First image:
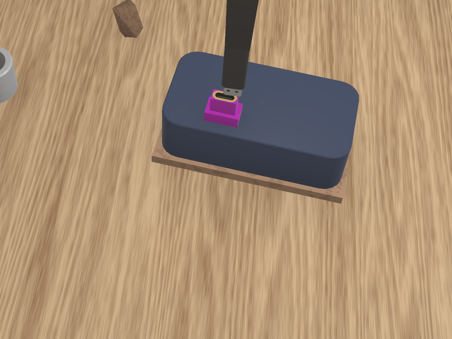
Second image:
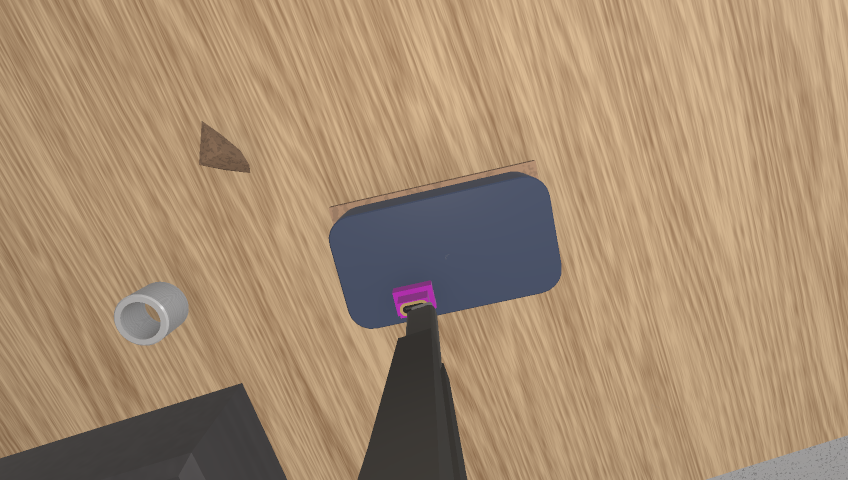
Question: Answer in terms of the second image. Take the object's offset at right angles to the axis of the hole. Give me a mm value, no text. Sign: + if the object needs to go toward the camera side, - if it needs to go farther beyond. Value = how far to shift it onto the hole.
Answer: -1.4
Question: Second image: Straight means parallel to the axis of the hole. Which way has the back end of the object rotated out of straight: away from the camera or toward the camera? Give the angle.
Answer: Away from the camera, 2°
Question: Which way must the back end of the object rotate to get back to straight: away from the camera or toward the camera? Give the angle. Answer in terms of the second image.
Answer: Toward the camera, 2°
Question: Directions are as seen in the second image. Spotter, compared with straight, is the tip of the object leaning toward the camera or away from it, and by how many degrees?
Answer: Toward the camera, 2°
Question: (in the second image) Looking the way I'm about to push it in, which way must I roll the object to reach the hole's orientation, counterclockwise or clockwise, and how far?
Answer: Clockwise, 6°.
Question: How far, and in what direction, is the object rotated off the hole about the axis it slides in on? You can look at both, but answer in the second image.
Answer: 6 degrees counterclockwise
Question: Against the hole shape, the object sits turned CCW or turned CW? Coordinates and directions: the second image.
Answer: CCW
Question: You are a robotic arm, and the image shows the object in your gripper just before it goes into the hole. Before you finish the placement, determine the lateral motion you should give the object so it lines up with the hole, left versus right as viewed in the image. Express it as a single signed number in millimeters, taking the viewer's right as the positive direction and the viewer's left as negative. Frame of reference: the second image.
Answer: -2.9 mm
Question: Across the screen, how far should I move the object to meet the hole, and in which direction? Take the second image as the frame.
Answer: 2.9 mm to the left
